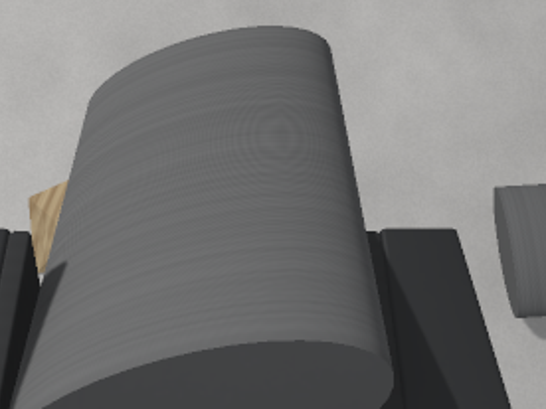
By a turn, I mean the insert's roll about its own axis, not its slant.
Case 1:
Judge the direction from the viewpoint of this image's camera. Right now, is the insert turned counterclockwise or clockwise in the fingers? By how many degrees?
counterclockwise, 18°
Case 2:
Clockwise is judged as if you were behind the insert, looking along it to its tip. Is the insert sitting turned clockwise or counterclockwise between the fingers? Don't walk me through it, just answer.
counterclockwise
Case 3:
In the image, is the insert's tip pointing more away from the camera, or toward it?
away
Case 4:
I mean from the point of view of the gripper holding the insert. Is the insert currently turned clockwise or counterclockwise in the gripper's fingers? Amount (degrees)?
counterclockwise, 18°
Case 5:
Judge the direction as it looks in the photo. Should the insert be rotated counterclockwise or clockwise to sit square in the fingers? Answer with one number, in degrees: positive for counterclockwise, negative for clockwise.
-18
